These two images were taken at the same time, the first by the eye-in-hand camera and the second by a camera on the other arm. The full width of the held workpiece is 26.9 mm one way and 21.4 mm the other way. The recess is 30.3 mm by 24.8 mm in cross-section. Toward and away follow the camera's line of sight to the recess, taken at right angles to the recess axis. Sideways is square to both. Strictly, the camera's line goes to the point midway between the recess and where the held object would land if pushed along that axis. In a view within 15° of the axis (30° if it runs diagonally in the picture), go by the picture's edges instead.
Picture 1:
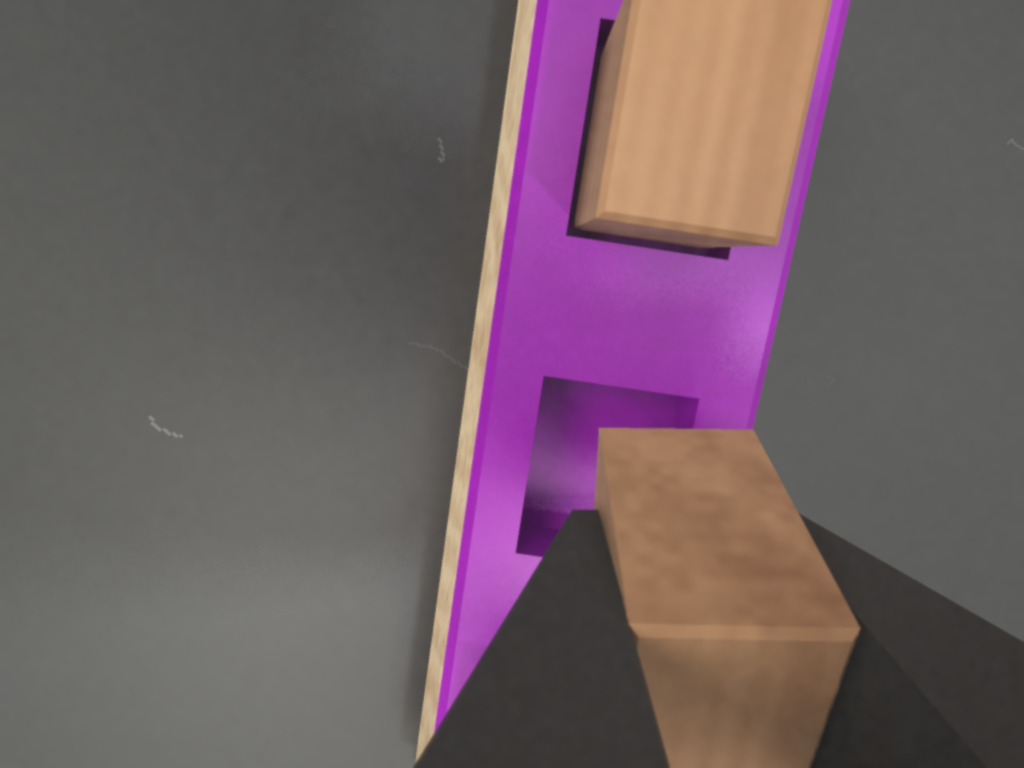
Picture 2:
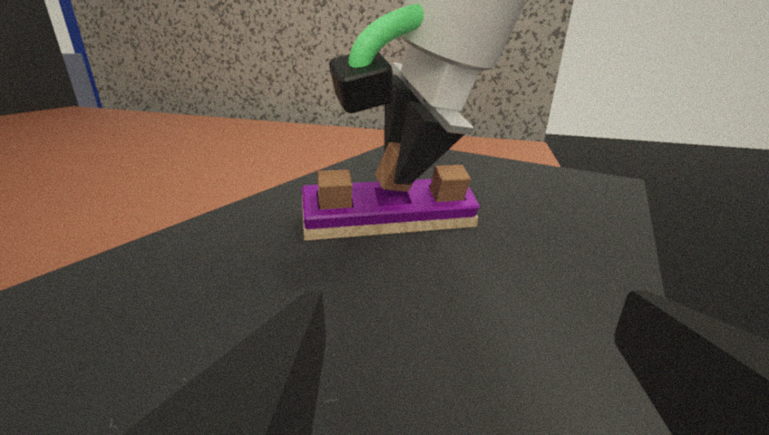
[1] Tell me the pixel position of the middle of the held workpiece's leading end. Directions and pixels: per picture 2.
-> [391, 183]
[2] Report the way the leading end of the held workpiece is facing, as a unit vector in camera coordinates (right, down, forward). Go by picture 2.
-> [-0.37, 0.72, 0.58]
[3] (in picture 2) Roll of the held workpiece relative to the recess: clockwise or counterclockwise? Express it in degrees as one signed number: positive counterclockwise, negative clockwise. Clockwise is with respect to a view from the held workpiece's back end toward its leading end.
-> 8
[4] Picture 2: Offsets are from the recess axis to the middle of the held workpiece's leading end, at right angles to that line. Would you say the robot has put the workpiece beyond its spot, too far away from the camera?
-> Yes
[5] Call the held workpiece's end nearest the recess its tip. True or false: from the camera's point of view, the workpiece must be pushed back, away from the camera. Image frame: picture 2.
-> False
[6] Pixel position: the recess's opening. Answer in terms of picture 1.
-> [605, 478]
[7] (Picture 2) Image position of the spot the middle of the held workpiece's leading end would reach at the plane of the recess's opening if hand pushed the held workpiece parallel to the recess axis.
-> [390, 189]
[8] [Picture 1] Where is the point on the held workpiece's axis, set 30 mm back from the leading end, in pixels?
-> [712, 676]
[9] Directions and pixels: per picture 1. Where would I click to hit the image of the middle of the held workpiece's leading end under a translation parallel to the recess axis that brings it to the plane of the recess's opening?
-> [655, 483]
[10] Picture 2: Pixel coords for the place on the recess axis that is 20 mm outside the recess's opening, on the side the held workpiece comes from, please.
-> [395, 177]
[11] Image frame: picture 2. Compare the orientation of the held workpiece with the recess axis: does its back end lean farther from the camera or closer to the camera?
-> farther
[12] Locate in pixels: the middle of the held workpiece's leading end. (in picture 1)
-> [665, 500]
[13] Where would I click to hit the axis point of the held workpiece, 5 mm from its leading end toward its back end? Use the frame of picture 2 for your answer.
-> [393, 179]
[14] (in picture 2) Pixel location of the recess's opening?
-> [392, 195]
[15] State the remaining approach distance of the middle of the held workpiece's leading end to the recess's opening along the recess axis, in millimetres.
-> 7.3 mm
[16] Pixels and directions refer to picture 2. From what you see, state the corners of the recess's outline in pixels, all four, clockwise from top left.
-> [373, 187], [405, 185], [412, 203], [378, 205]
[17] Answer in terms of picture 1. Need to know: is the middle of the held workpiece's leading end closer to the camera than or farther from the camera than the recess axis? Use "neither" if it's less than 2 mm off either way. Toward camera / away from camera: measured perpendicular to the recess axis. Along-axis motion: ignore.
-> farther
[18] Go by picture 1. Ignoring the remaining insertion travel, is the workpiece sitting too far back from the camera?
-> Yes.
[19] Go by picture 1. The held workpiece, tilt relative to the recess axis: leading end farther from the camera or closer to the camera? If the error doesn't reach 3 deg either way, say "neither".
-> closer
